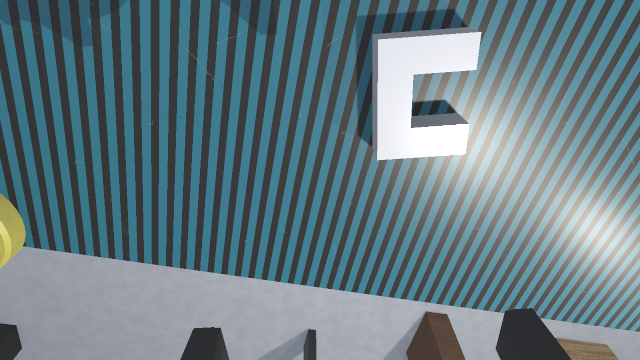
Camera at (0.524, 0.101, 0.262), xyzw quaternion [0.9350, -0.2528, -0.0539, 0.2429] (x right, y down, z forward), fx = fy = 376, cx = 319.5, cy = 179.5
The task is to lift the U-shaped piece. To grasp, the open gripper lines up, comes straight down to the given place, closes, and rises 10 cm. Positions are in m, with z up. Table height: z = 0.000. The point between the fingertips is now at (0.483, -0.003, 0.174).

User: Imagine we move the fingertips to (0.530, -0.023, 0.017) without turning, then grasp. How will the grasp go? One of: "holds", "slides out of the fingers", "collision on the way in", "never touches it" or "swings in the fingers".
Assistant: holds

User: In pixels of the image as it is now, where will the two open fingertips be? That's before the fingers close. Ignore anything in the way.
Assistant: (341, 146) and (475, 137)
